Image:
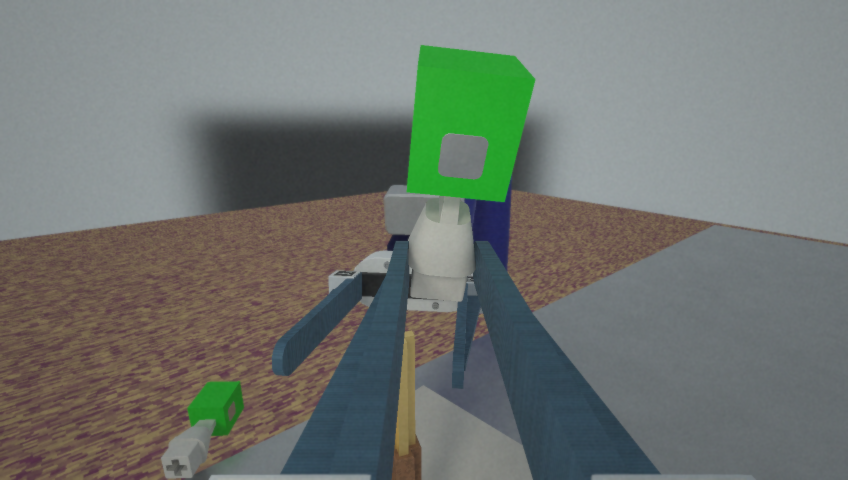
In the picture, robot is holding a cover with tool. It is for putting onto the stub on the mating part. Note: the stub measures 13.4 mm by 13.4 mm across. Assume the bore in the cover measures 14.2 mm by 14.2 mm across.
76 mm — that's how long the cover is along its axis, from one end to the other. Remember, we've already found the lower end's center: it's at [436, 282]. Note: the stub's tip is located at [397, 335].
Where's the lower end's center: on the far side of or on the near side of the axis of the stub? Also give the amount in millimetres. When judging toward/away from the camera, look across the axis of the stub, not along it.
12.9 mm to the near side
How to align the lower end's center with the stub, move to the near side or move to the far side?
Far side
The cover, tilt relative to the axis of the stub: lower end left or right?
Left
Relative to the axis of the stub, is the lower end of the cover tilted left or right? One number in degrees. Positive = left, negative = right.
5.4
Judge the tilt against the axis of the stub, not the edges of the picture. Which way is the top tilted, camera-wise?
Toward the camera.
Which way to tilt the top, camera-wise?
Away from the camera.
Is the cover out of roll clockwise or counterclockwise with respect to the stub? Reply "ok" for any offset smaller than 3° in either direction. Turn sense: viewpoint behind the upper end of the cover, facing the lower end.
Clockwise
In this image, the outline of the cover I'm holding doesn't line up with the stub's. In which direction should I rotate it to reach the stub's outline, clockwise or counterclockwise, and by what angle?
Counterclockwise, 18.1°.
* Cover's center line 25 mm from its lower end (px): [445, 225]
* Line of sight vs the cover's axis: 49.2°
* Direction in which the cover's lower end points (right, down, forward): [-0.10, 0.81, 0.57]
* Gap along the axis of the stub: 29.3 mm
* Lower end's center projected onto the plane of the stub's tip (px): [435, 352]
